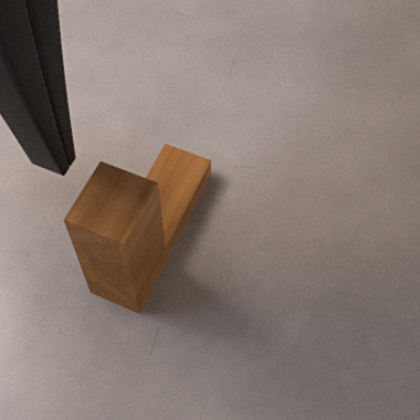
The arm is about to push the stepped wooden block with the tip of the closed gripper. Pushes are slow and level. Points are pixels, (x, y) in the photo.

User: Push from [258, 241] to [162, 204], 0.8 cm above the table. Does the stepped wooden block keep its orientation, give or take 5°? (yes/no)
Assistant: no
